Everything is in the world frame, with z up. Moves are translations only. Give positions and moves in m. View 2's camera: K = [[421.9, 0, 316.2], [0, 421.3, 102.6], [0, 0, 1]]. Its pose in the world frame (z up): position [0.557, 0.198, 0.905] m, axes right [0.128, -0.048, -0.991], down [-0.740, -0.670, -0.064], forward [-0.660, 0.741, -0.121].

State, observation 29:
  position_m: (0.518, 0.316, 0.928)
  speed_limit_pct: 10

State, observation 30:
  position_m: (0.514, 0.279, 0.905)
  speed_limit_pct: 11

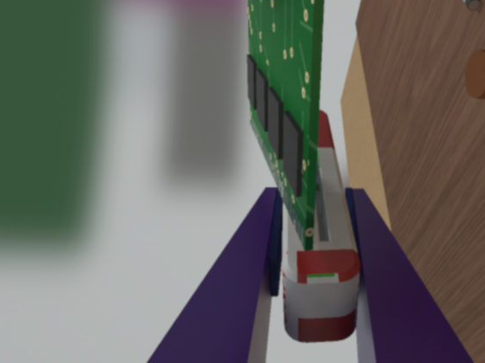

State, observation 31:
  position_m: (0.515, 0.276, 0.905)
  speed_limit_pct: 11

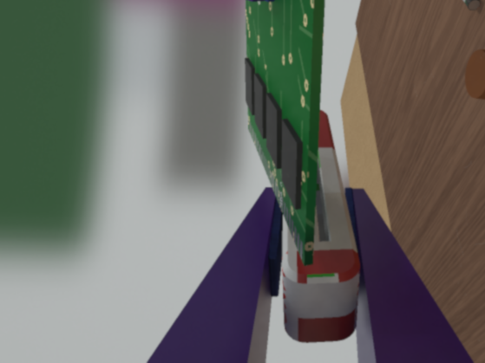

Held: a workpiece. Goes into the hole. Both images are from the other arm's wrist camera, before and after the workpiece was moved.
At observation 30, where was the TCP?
(0.514, 0.279, 0.905)
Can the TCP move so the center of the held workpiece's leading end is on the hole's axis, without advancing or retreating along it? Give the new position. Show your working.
Now at (0.515, 0.276, 0.905)
Move by (-0.003, 0.011, -0.011)
x: 0.515 - 0.003 = 0.512
y: 0.276 + 0.011 = 0.287
z: 0.905 - 0.011 = 0.894
Answer: (0.512, 0.287, 0.894)
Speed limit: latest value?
11%
